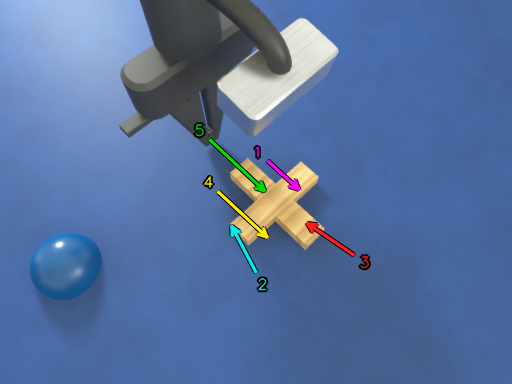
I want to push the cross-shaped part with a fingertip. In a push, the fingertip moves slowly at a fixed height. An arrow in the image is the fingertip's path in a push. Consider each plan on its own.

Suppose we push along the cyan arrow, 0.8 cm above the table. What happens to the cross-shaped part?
It slides, and turns clockwise by about 25° (seen from above).

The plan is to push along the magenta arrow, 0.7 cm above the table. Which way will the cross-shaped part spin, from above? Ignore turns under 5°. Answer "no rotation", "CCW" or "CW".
CW
